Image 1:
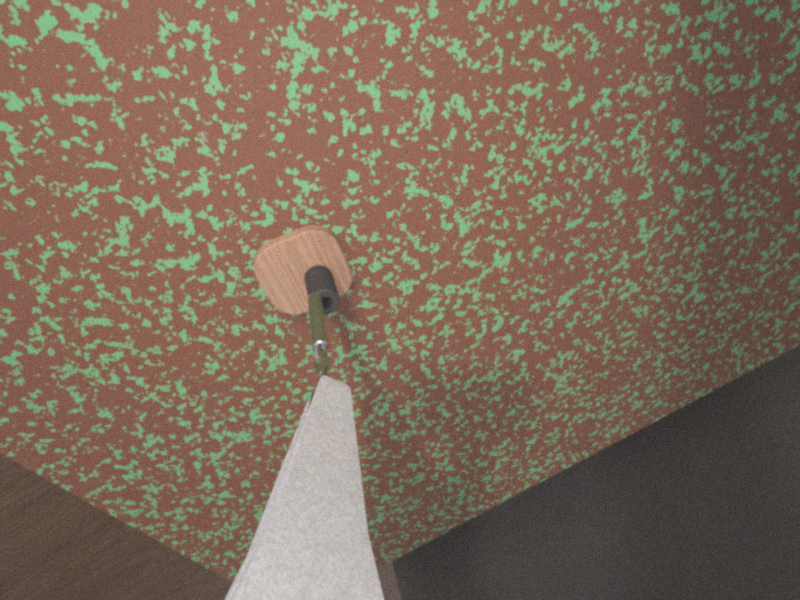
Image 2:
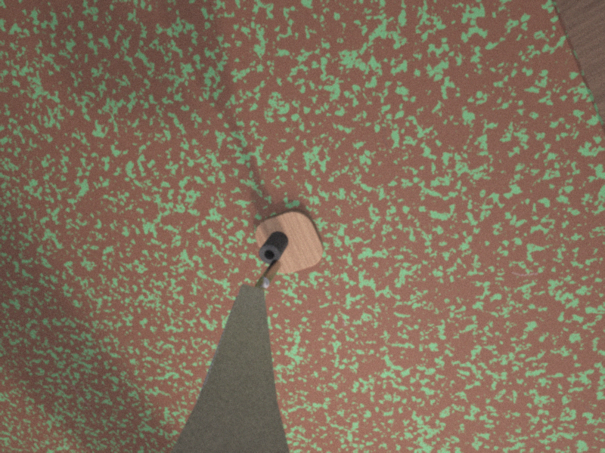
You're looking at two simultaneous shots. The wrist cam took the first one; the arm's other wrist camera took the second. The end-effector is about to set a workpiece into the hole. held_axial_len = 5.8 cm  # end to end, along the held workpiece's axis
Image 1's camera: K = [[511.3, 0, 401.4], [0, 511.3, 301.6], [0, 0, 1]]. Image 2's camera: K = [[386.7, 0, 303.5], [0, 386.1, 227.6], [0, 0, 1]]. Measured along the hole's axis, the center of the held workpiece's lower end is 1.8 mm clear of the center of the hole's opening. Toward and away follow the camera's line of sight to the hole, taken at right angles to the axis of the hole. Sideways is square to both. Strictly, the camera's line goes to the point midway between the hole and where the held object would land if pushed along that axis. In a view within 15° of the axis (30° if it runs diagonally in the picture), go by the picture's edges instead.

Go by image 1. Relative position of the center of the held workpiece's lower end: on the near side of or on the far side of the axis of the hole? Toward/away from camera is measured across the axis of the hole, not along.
Near side
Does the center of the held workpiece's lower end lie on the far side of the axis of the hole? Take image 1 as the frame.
No
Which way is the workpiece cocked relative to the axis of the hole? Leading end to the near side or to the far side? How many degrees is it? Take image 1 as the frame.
Near side, 6°
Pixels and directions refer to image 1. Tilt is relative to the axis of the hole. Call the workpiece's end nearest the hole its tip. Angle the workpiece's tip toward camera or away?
away
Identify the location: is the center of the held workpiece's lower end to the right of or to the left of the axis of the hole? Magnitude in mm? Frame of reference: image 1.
Left, 3.2 mm
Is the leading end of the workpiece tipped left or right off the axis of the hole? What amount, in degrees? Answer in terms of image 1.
Right, 4°
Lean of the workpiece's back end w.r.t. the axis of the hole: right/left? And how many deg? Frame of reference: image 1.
Left, 4°
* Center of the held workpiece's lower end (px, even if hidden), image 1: [314, 297]
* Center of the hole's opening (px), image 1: [325, 303]
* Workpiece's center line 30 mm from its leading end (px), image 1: [321, 356]
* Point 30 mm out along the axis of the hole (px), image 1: [337, 352]
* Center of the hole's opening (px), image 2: [269, 254]
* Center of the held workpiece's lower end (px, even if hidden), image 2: [276, 264]
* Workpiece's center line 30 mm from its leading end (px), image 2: [261, 286]
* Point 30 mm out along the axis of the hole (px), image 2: [250, 282]
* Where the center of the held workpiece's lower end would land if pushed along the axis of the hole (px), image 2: [277, 262]
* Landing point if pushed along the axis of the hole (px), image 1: [314, 294]
